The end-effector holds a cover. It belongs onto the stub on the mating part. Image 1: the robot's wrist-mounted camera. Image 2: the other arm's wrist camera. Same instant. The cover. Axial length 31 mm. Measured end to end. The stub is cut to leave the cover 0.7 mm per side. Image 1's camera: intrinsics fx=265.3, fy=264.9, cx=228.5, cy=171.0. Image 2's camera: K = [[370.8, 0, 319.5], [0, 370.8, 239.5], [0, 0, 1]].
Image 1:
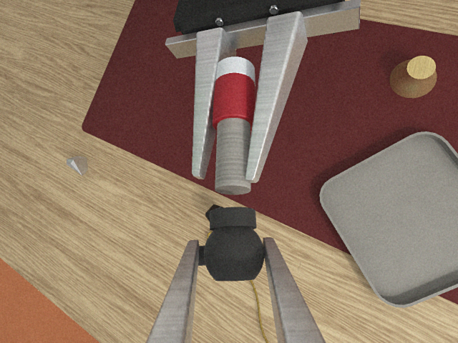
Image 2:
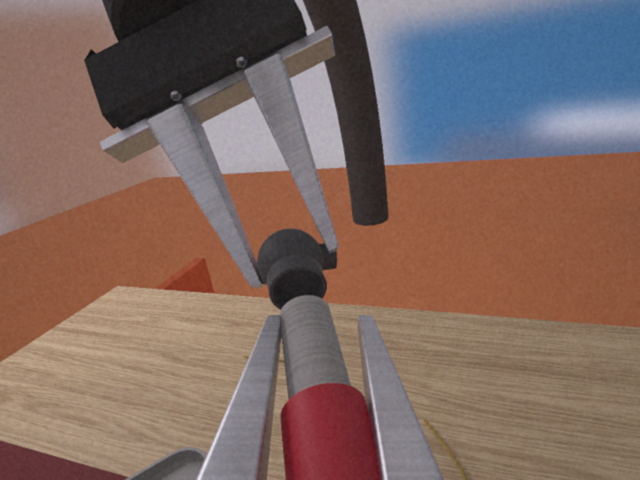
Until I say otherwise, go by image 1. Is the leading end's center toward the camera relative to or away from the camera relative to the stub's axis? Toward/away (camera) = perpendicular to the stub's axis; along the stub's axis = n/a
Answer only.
Toward
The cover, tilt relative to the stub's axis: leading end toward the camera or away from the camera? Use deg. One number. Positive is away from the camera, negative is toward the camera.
0
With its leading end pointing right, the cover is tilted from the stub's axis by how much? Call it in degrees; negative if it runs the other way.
-3
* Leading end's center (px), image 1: (232, 211)
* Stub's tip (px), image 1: (232, 190)
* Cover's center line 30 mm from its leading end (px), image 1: (234, 276)
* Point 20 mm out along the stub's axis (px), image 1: (232, 229)
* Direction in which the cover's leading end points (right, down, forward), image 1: [-0.03, -0.95, 0.33]
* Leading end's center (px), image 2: (298, 290)
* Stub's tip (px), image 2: (304, 314)
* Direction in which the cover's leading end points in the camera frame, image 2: [0.22, 0.51, -0.83]
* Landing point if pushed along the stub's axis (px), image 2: (302, 311)
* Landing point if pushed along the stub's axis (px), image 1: (232, 189)
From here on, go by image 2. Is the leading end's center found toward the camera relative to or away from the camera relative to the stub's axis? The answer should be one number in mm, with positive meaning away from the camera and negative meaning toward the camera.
-2.0
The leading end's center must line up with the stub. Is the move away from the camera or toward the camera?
Away
